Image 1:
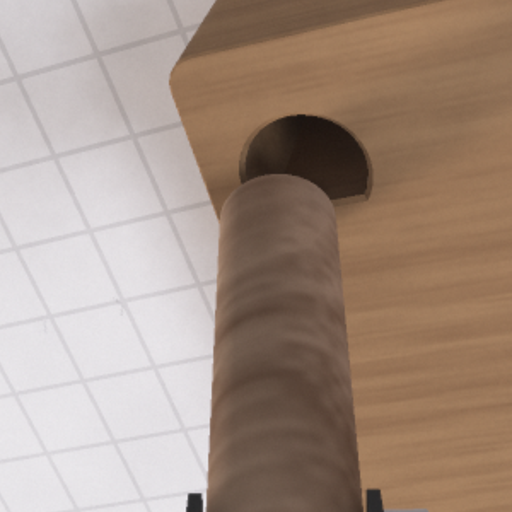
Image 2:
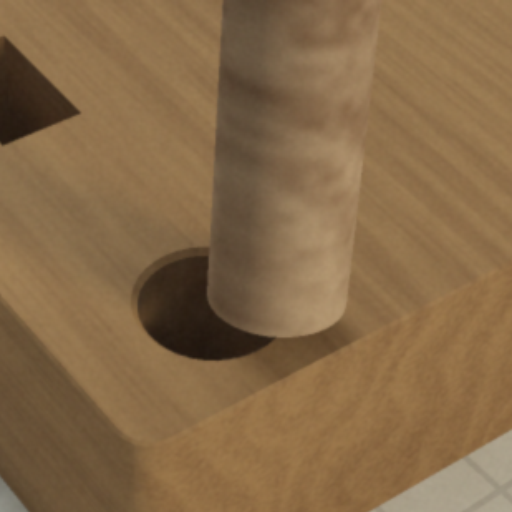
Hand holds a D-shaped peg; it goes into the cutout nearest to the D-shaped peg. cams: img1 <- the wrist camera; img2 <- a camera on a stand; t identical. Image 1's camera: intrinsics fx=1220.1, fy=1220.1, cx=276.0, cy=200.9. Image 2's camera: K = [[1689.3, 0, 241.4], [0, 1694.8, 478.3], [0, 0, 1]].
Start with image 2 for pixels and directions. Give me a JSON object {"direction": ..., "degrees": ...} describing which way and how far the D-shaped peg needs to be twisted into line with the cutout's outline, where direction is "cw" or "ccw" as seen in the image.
{"direction": "cw", "degrees": 14}

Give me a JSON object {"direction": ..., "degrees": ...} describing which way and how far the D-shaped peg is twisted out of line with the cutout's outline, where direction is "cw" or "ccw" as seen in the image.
{"direction": "ccw", "degrees": 14}

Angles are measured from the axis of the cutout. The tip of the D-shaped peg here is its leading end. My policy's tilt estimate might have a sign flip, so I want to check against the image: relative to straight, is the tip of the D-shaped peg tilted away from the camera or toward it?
The tip is tilted toward the camera.

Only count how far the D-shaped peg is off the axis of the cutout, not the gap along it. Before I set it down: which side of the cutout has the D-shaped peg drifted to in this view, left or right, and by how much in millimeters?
Right, 8 millimeters

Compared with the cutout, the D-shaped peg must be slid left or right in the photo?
Left
